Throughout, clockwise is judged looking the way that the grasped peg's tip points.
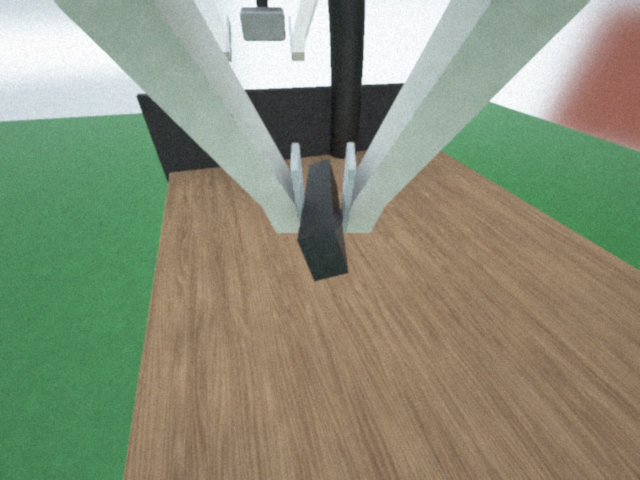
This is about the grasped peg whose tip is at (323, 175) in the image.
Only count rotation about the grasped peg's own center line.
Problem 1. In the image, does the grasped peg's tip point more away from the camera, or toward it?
away
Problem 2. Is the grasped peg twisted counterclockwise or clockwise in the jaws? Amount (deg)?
17° counterclockwise
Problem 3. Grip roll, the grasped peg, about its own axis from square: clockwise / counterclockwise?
counterclockwise
